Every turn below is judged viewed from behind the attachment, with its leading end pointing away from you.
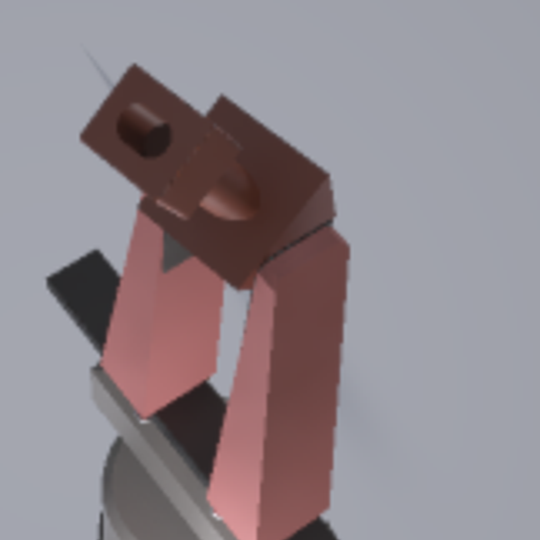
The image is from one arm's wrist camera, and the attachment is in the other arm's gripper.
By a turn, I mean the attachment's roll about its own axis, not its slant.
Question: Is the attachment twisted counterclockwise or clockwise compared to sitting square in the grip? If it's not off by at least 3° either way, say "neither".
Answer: clockwise
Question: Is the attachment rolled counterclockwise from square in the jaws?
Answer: no
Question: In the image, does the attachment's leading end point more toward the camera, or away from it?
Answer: toward
